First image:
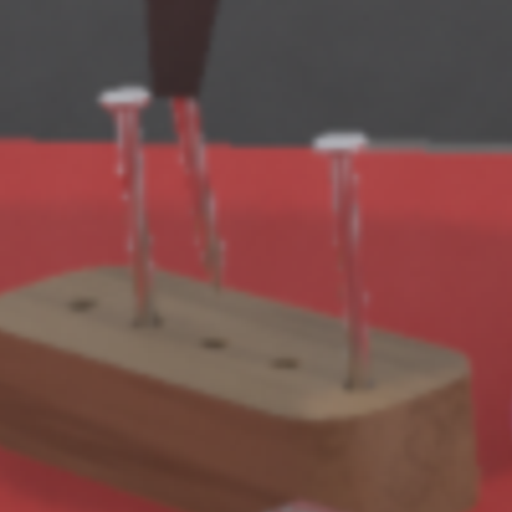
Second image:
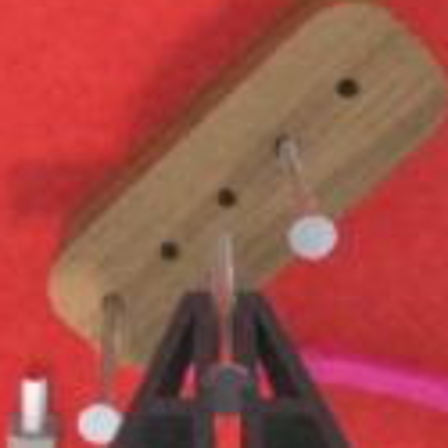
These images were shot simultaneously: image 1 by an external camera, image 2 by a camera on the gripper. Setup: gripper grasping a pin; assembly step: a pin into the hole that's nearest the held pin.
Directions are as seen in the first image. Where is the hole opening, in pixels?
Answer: [215, 342]
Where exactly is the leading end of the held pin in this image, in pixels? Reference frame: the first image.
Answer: [219, 294]
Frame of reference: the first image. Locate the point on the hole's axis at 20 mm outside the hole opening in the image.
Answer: [201, 198]
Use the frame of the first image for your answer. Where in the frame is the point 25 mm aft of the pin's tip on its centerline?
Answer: [186, 115]
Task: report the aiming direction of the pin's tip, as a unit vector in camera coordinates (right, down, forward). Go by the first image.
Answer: [0.17, 0.96, 0.21]
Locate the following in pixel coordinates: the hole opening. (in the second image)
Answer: [226, 200]
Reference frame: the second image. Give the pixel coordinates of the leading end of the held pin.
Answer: [221, 226]
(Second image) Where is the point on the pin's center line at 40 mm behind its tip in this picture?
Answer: [225, 353]
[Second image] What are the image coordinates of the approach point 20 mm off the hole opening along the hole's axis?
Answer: [233, 259]
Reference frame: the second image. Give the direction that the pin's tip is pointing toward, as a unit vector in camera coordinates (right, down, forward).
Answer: [0.05, -0.18, 0.98]
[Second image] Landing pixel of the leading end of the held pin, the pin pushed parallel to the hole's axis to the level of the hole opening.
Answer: [219, 207]
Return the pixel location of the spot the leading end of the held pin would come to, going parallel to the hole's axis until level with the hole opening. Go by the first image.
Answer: [224, 345]
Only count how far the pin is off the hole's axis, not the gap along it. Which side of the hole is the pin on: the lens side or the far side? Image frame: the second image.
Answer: the far side
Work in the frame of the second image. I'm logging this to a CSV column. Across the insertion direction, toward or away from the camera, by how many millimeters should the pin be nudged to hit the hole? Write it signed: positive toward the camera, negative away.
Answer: 1.2
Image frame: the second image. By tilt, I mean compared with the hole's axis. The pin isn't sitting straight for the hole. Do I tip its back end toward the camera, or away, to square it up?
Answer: Away
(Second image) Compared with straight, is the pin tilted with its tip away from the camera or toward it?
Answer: It's tilted with its tip away from the camera.
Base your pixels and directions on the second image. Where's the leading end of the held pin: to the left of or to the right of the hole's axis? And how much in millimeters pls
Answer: left, 1.4 mm
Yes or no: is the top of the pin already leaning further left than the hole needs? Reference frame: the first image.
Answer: yes
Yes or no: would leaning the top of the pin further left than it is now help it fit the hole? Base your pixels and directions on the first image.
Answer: no
